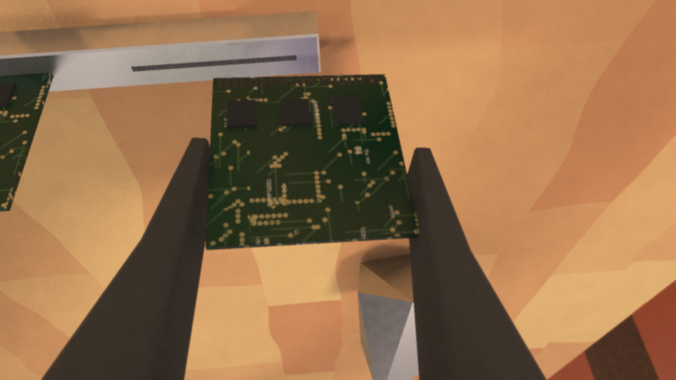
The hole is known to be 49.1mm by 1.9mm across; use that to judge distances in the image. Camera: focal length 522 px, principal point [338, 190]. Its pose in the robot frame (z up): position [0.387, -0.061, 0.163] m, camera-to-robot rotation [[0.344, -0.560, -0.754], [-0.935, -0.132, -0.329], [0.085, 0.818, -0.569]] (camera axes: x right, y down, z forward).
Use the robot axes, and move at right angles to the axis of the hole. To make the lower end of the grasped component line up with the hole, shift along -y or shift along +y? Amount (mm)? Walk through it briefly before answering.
Move right ≈ -24.8 mm, along [0.22, -0.98, 0.00]
Move farther from the camera ≈ 6.3 mm, along [-0.98, -0.22, 0.00]
y: -24.8 × -0.98 + 6.3 × -0.22 = 22.9 mm
Answer: +y, 22.9 mm
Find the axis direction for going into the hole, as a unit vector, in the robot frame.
[0.00, 0.00, -1.00]
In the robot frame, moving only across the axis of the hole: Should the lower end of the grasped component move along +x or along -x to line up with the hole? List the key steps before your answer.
Move right ≈ -24.8 mm, along [0.22, -0.98, 0.00]
Move farther from the camera ≈ 6.3 mm, along [-0.98, -0.22, 0.00]
x: -24.8 × 0.22 + 6.3 × -0.98 = -11.6 mm
Answer: -x
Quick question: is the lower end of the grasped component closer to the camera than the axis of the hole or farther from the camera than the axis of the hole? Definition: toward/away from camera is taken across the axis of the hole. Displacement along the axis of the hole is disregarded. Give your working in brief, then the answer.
Leading end at [300, 77], hole at [214, 63]
Gap along the axis ≈ 11.5 mm
Pushed straight in, it lands at [298, 50]
Its miss has a component of 16.4 px closer to the camera
Scale that way ≈ 2.61 px/mm
Offset = 16.4 / 2.61 = 6.3 mm
Answer: Closer
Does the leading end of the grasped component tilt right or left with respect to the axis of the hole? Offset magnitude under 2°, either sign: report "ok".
ok
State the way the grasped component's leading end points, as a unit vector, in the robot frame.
[0.00, 0.02, -1.00]
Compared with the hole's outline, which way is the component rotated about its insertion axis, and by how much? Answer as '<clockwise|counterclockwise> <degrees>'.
clockwise 5
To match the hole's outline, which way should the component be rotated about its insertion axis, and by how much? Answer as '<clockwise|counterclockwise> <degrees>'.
counterclockwise 5
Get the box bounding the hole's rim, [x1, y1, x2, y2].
[131, 55, 296, 71]
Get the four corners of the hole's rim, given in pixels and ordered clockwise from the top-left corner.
[131, 66], [295, 55], [296, 60], [133, 71]
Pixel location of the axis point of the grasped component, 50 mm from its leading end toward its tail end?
[314, 229]
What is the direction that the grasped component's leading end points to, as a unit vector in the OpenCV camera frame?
[-0.10, -0.82, 0.56]
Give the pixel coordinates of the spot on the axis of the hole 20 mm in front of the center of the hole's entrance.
[211, 112]
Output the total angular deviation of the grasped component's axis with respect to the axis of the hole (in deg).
1°
